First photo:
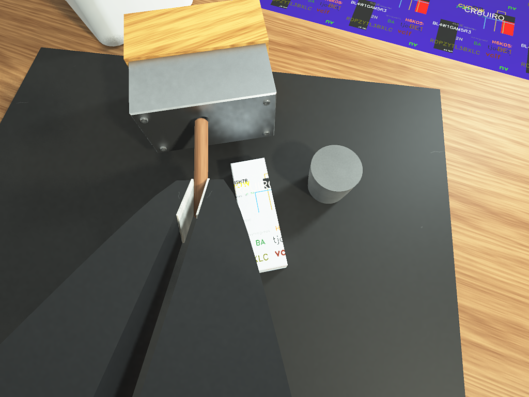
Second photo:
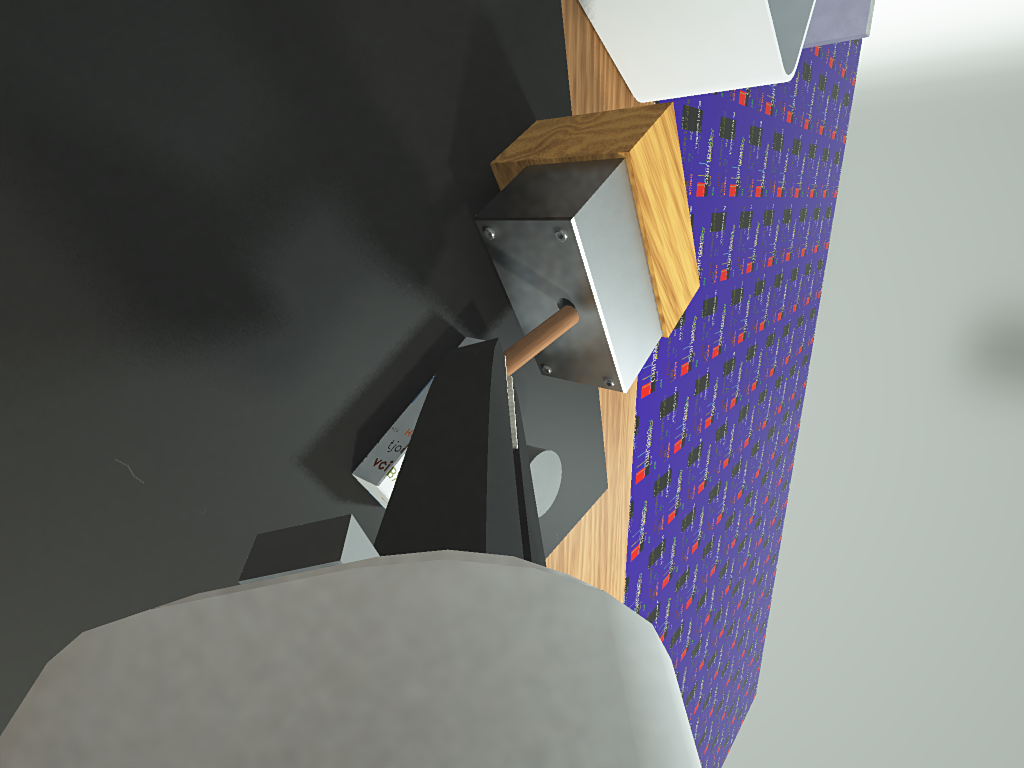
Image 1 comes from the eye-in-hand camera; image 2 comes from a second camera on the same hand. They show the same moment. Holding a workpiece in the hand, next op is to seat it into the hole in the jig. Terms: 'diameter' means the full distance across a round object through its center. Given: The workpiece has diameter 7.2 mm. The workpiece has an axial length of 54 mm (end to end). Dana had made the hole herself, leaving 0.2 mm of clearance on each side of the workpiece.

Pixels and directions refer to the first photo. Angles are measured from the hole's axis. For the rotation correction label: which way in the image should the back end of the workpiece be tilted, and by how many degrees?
Right, 6°
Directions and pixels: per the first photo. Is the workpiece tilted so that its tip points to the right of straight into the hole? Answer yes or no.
yes
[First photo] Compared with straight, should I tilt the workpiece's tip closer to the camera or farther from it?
Farther from the camera.
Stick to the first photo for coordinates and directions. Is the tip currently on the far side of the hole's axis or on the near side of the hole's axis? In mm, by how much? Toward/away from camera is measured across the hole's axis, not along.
5 mm to the near side
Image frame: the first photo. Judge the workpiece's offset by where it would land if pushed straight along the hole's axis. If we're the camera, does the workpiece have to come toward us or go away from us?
away from us
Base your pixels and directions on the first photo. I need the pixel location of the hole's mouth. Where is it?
(203, 120)
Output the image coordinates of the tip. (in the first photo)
(201, 120)
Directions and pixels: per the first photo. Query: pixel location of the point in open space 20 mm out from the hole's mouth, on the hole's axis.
(206, 151)
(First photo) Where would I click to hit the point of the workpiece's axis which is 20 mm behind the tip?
(201, 155)
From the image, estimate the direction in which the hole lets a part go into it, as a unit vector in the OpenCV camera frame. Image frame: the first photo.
[-0.16, -0.93, 0.34]
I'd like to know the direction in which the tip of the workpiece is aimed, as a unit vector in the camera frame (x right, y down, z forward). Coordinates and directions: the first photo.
[-0.03, -0.98, 0.17]
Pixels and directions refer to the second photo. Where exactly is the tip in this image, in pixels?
(572, 312)
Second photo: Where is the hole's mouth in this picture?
(566, 306)
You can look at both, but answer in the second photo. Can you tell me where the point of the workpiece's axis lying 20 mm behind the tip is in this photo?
(533, 343)
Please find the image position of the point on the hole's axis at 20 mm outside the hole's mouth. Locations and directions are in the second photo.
(537, 343)
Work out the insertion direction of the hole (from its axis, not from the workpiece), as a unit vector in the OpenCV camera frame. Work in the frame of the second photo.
[0.54, -0.70, 0.46]
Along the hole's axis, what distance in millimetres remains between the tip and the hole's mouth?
3 mm
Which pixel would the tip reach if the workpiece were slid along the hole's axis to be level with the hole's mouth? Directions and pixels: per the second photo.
(577, 307)
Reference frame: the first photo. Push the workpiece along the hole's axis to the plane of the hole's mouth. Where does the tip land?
(200, 115)
